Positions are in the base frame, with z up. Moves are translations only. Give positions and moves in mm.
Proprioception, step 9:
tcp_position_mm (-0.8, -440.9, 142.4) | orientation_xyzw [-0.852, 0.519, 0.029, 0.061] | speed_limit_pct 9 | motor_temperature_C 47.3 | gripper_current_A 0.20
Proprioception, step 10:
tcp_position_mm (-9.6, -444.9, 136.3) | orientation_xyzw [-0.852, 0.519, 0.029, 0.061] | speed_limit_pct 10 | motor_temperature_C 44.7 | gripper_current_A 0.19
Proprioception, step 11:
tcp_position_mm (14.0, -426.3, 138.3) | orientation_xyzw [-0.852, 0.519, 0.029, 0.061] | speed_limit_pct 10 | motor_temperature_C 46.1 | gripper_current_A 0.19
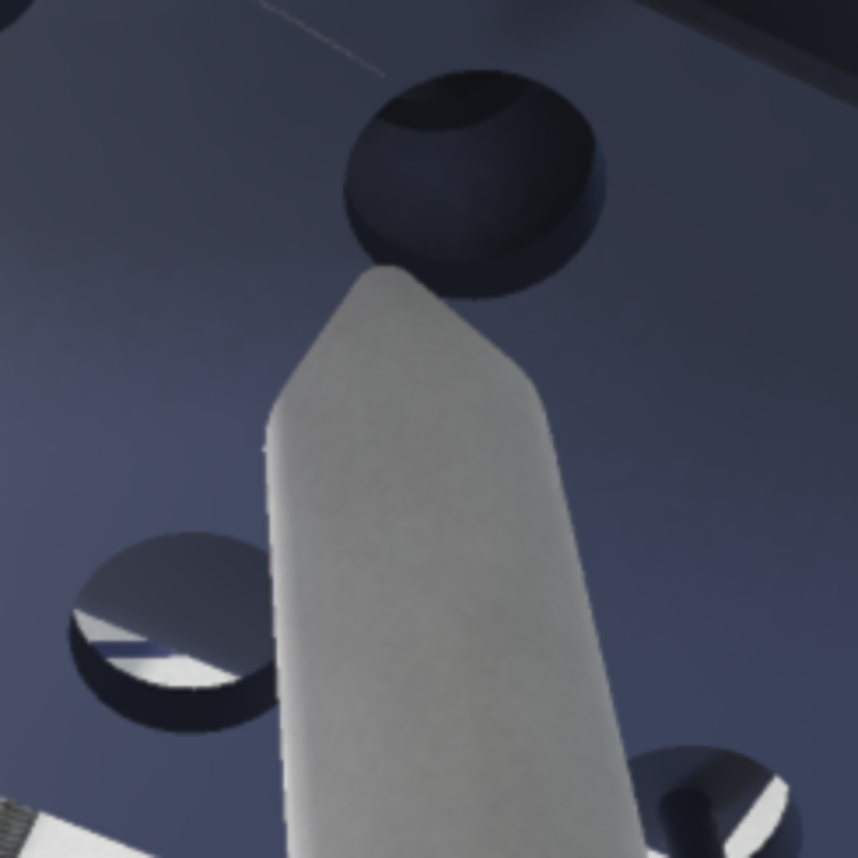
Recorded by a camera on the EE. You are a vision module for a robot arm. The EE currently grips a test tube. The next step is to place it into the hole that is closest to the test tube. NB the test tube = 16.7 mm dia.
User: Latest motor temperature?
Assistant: 46.1 C
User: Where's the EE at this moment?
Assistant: (14.0, -426.3, 138.3)
